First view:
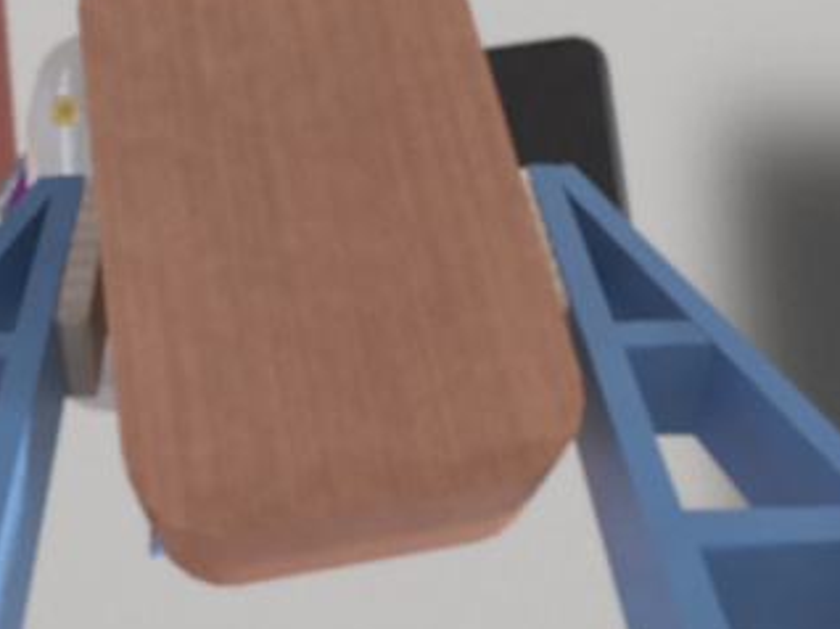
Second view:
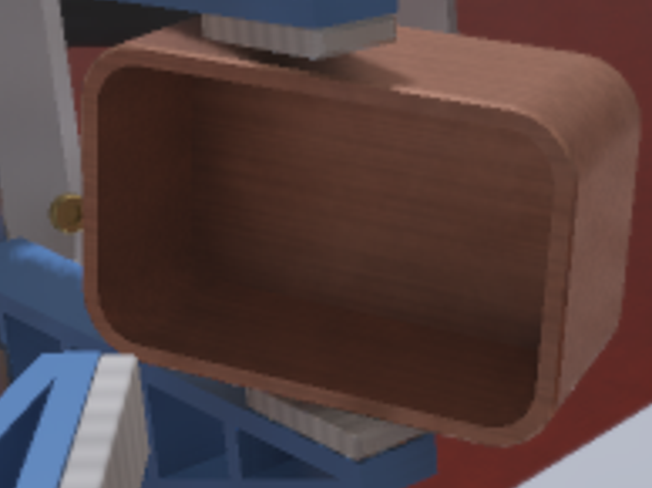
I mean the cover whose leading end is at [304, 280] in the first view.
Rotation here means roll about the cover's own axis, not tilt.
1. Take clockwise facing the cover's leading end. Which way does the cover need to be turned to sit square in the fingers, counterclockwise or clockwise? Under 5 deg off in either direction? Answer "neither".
counterclockwise
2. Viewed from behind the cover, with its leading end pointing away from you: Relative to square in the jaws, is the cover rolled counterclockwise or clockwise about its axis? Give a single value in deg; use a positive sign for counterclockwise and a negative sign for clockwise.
+9
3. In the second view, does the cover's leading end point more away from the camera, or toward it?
toward
